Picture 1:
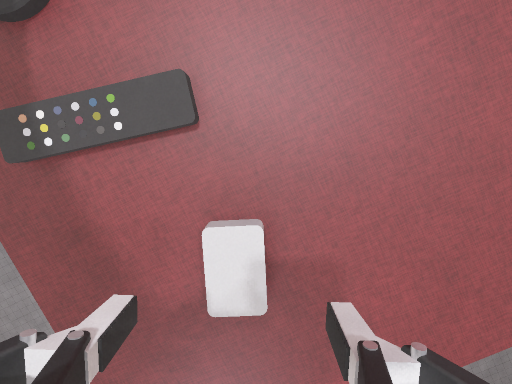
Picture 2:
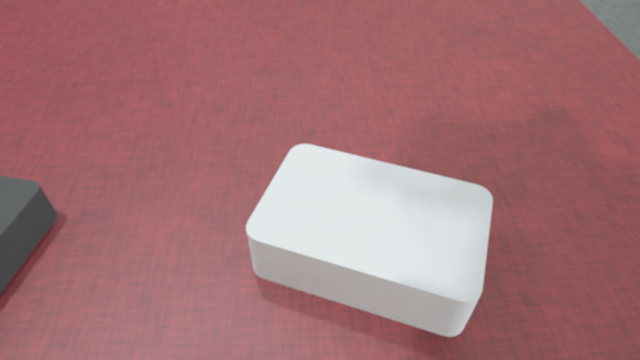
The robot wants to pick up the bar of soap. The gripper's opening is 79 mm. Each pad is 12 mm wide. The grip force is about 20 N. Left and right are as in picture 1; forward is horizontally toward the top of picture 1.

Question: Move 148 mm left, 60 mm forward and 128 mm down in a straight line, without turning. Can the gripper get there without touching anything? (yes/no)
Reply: yes
